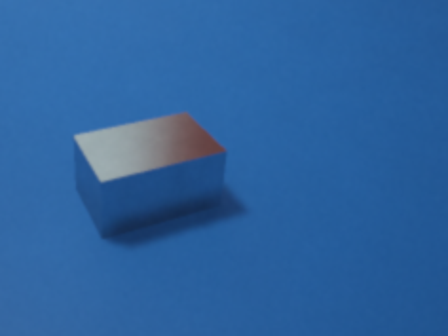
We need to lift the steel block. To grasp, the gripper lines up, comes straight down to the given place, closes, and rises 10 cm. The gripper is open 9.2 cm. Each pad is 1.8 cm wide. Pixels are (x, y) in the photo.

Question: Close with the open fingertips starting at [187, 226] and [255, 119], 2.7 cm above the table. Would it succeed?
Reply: No
